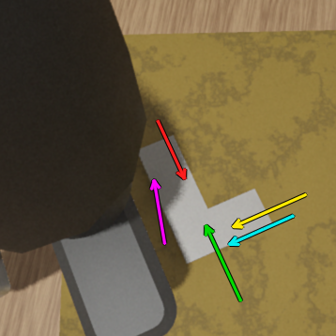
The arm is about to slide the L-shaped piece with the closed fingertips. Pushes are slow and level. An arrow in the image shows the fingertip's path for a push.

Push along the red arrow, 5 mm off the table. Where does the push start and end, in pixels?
From (157, 121) to (184, 178)

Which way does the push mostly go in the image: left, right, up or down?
down

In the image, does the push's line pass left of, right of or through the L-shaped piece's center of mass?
Through it

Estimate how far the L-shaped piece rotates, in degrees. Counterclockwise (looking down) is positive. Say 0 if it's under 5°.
0
